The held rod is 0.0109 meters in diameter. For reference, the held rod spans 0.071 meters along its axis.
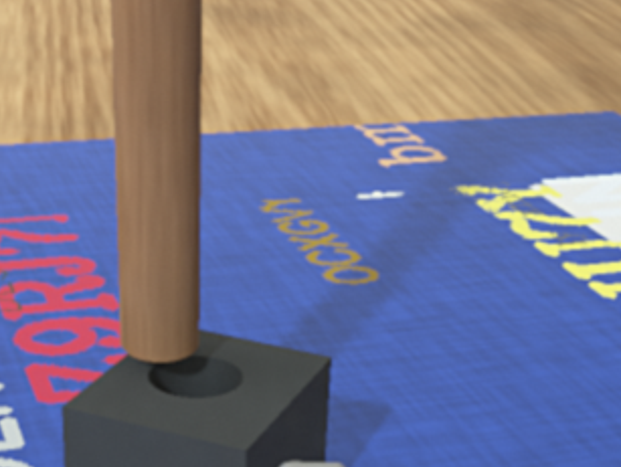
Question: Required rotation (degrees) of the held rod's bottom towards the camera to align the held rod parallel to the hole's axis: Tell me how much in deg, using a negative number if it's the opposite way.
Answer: 6
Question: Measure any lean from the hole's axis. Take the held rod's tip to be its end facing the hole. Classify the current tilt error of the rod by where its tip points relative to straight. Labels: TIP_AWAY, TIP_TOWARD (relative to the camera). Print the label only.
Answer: TIP_AWAY
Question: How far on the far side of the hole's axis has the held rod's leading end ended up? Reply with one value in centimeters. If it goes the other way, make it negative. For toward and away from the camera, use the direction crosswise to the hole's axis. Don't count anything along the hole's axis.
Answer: 0.4
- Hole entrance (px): (195, 376)
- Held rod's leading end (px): (160, 341)
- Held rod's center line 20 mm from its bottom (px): (158, 208)
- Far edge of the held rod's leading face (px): (160, 321)
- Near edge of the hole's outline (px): (196, 398)
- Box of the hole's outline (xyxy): [147, 355, 243, 398]
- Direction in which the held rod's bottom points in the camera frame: [-0.05, 0.83, 0.55]
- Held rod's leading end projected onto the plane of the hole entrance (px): (160, 362)
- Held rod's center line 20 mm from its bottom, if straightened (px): (159, 202)
